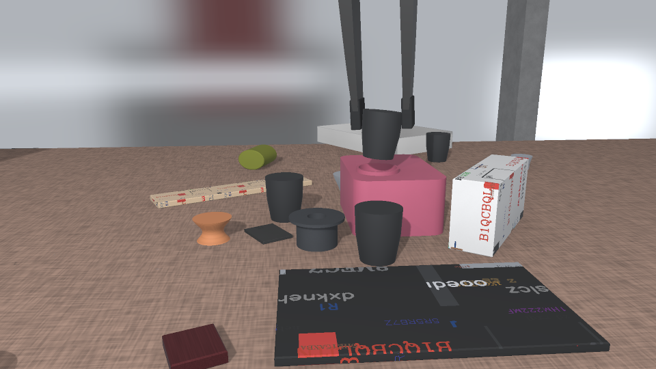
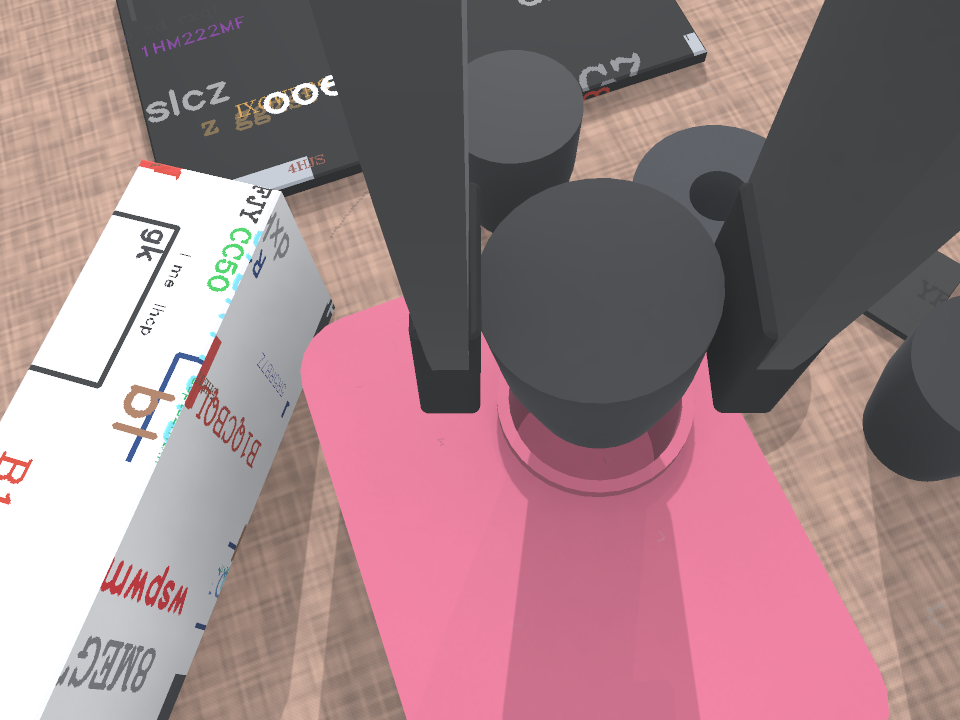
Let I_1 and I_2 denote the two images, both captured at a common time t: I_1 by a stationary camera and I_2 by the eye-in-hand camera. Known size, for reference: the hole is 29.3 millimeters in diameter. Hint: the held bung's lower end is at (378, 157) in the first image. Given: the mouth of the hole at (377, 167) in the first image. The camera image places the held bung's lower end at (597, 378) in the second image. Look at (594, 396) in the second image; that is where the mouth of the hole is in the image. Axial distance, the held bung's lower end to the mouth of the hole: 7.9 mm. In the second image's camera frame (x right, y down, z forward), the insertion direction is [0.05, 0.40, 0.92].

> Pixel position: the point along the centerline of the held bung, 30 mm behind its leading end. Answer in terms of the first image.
(382, 117)
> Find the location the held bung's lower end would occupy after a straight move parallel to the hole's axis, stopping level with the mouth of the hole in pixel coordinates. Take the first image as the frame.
(377, 167)
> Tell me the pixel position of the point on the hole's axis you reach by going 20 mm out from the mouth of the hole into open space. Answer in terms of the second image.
(604, 348)
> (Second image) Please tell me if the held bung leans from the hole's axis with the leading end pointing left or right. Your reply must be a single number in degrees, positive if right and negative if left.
4
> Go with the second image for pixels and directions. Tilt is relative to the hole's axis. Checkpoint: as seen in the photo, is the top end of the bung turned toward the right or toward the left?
left
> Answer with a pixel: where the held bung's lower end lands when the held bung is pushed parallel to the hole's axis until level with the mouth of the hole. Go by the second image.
(594, 396)
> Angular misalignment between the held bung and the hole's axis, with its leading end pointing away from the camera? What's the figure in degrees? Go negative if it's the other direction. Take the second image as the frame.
4
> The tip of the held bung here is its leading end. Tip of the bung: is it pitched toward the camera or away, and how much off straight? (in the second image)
Away, 4°
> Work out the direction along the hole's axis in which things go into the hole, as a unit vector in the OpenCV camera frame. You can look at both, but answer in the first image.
[0.00, 0.97, 0.25]
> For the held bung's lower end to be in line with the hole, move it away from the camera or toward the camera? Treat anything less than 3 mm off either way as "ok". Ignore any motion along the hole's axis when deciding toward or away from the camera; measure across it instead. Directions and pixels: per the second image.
ok
